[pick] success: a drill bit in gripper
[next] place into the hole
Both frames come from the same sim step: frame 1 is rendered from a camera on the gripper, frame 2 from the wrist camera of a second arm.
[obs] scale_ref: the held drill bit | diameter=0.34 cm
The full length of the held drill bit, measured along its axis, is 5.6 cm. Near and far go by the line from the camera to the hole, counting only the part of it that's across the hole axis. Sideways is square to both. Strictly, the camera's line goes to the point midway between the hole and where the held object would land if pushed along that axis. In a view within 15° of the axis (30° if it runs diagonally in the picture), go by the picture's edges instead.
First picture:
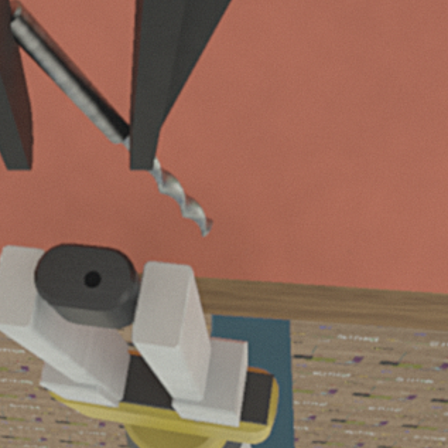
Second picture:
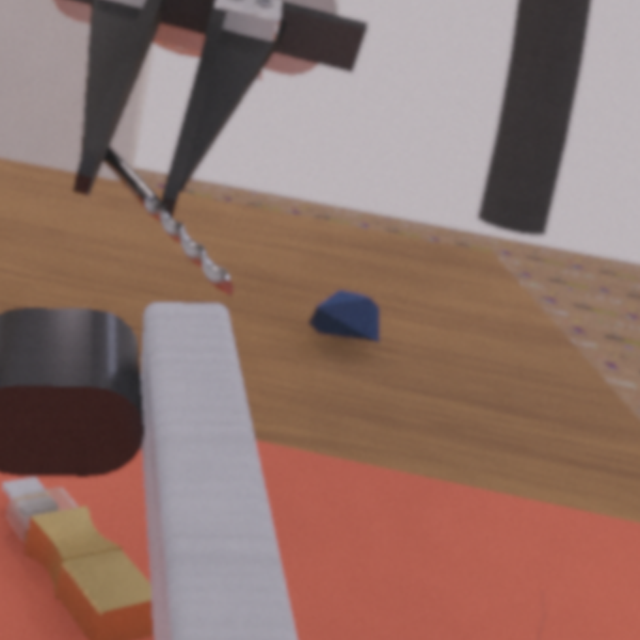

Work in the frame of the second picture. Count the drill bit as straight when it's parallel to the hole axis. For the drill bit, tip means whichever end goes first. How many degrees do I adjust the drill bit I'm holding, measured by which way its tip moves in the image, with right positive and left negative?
-20°
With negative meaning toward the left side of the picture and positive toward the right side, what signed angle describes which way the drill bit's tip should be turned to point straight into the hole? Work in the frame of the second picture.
-20°
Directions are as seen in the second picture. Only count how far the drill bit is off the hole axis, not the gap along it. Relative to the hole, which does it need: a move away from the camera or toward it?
toward
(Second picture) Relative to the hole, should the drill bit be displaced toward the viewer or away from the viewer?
Toward the viewer
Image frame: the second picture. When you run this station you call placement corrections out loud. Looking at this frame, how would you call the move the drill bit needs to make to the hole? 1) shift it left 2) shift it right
1
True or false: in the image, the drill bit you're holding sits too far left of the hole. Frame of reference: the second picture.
False
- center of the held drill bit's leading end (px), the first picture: (207, 228)
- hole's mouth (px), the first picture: (92, 279)
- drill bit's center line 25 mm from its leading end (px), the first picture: (139, 154)
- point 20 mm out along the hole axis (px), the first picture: (69, 246)
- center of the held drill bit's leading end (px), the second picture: (228, 287)
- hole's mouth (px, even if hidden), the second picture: (74, 342)
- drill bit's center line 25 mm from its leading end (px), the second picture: (165, 217)
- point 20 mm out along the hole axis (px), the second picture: (76, 262)
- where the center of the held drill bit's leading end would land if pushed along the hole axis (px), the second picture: (248, 376)
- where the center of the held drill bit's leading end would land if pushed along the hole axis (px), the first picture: (213, 268)
